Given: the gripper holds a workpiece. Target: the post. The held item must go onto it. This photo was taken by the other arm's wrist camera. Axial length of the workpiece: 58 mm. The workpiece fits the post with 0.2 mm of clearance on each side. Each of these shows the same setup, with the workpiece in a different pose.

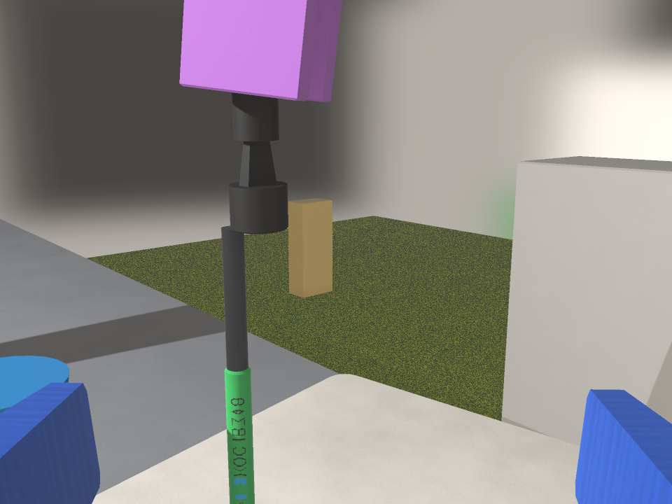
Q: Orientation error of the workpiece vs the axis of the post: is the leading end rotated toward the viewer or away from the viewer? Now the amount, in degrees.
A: away, 2 degrees
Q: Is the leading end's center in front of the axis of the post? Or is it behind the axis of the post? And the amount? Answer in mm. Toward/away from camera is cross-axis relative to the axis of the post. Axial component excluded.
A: in front, 3.3 mm
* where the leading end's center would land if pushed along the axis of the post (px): (259, 229)

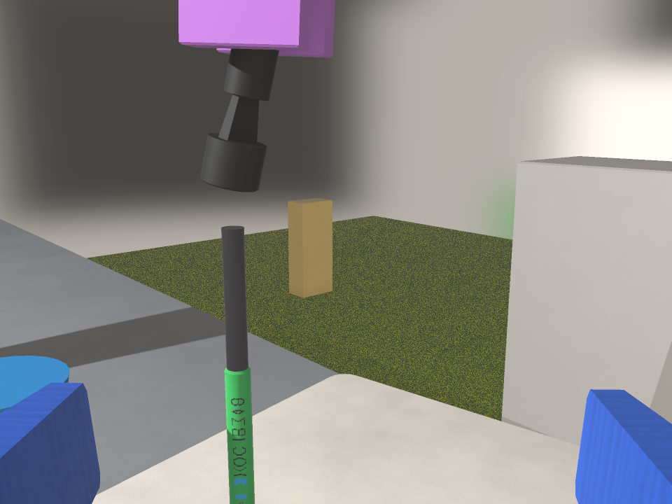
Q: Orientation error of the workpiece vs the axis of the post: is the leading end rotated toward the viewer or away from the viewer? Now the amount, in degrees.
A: away, 5 degrees
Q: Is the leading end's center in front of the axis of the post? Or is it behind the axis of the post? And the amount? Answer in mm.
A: in front, 2.4 mm
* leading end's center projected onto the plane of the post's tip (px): (231, 229)

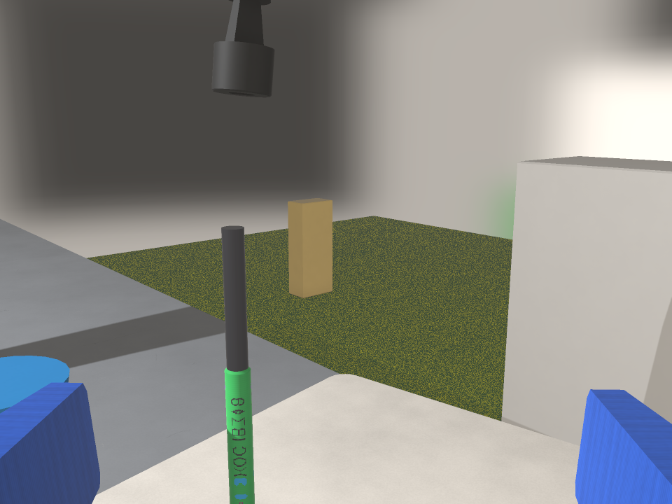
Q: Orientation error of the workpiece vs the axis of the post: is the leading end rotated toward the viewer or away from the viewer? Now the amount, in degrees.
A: toward, 3 degrees
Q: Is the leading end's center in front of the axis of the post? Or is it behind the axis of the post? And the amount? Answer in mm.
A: in front, 1.2 mm
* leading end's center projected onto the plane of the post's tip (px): (245, 228)
